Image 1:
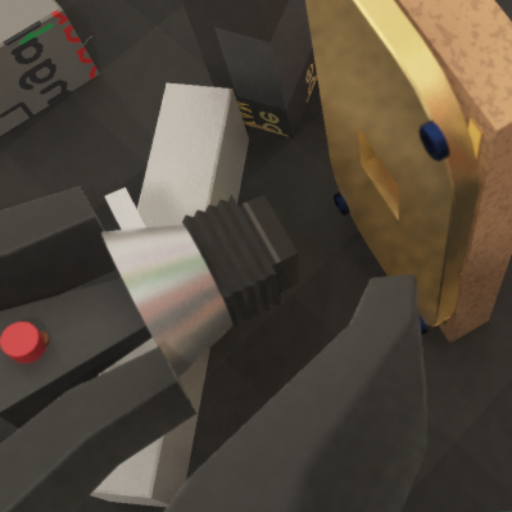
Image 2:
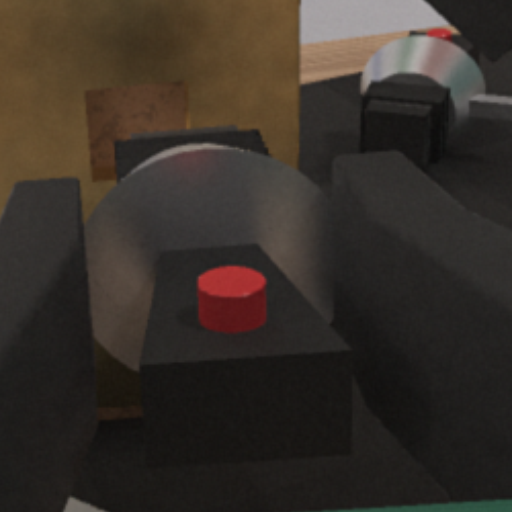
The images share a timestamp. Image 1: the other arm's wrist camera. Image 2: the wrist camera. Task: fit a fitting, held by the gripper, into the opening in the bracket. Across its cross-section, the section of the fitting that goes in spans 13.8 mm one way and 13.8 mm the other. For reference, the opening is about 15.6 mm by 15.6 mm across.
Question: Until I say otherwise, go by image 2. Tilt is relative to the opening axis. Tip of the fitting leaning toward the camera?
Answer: No
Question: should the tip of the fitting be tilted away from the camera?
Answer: no
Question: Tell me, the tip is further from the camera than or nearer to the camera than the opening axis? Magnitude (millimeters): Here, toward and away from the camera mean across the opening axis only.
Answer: Nearer, 3.1 mm
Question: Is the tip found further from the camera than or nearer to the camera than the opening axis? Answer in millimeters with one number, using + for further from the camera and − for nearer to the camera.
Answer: -3.1
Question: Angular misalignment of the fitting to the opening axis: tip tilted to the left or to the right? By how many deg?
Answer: 0 deg
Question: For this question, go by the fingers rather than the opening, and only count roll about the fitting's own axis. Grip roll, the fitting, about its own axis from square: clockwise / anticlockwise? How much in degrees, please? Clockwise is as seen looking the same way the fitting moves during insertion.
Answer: 0 deg
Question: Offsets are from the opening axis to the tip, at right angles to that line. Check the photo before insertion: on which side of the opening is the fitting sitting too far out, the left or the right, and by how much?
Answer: The right, 4.9 mm
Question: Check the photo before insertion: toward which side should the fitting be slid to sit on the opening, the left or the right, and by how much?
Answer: The left, 4.9 mm
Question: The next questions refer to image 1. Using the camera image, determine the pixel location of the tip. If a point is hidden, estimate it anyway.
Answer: (283, 239)
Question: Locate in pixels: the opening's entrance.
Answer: (378, 174)
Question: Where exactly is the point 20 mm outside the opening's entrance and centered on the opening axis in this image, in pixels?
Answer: (293, 221)
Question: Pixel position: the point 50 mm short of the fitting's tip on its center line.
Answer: (30, 357)
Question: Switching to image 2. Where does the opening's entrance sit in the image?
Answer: (138, 132)
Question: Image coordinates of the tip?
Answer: (185, 176)
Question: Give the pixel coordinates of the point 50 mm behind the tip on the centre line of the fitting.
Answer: (235, 368)
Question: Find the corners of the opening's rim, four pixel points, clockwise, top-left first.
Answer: (84, 90), (187, 80), (191, 173), (92, 182)
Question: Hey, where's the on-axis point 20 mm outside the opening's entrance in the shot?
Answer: (151, 191)
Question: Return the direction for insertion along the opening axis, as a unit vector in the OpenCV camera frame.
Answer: [-0.01, -0.46, 0.89]
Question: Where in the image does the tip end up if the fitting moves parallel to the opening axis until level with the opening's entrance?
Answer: (165, 106)
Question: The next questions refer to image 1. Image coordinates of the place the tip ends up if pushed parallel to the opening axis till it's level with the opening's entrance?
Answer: (389, 182)
